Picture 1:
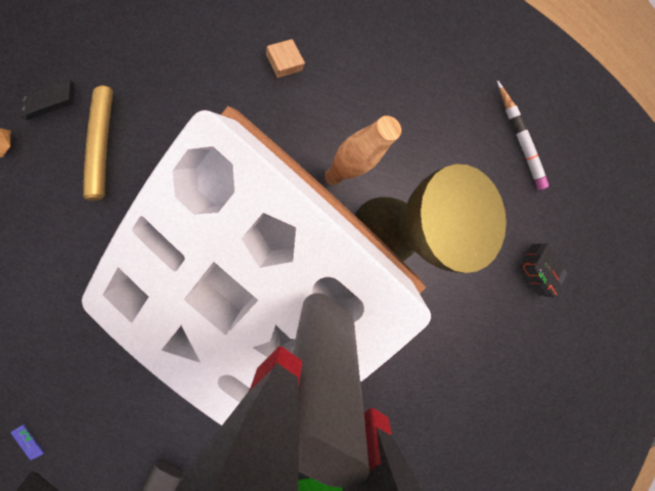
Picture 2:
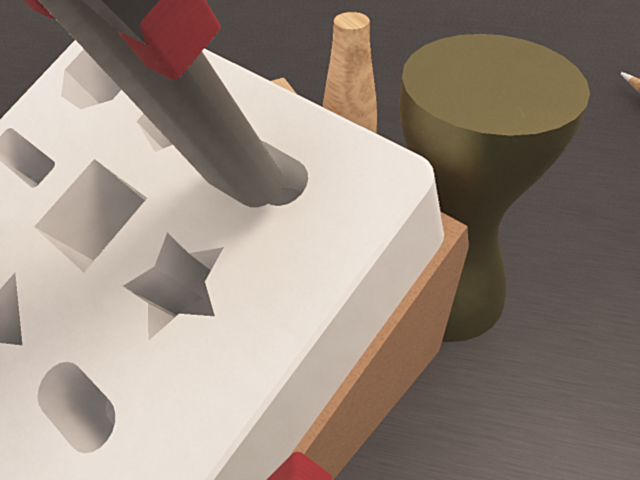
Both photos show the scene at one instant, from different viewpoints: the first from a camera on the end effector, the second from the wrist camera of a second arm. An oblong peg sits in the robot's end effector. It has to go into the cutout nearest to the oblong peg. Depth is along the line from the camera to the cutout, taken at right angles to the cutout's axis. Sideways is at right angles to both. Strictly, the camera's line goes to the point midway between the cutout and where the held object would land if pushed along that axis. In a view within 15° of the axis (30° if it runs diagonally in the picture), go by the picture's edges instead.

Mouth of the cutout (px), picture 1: (338, 300)
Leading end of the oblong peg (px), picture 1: (328, 315)
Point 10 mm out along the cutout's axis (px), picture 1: (338, 311)
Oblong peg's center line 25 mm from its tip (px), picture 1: (327, 347)
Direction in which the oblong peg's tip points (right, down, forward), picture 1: [0.02, -0.26, 0.97]
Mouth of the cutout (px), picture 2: (265, 171)
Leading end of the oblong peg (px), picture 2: (241, 174)
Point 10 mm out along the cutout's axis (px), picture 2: (251, 151)
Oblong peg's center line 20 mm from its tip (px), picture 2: (205, 128)
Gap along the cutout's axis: 6.5 mm
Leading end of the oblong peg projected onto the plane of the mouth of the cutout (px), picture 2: (251, 187)
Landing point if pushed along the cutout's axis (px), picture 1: (329, 308)
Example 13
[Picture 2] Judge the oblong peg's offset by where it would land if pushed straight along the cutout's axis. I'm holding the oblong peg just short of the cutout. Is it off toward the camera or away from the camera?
It's off toward the camera.
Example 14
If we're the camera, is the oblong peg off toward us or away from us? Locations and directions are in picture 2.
toward us
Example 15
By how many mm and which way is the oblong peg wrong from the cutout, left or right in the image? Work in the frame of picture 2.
5.4 mm left
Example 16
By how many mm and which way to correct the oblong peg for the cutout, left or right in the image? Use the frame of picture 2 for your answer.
5.4 mm right
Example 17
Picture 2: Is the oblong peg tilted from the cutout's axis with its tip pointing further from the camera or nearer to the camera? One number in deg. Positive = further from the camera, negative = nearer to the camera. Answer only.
0
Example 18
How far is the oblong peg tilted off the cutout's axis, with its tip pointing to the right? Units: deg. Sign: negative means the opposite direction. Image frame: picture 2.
0
